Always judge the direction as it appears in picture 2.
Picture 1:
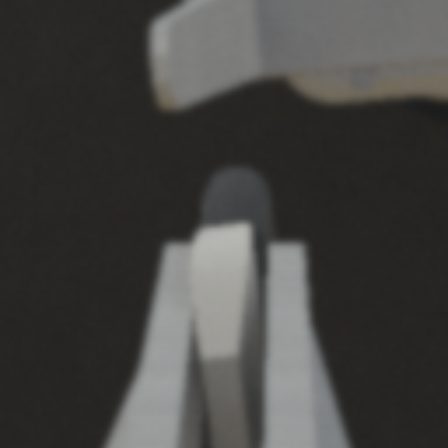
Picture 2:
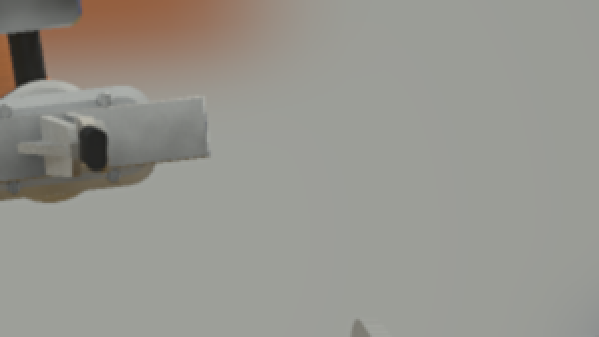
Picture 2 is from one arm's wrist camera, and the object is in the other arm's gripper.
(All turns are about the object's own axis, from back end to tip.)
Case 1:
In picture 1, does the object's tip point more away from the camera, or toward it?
Away
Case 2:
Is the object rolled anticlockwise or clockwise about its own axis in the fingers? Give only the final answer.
Clockwise
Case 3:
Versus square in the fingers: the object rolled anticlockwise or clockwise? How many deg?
Clockwise, 7.2 degrees
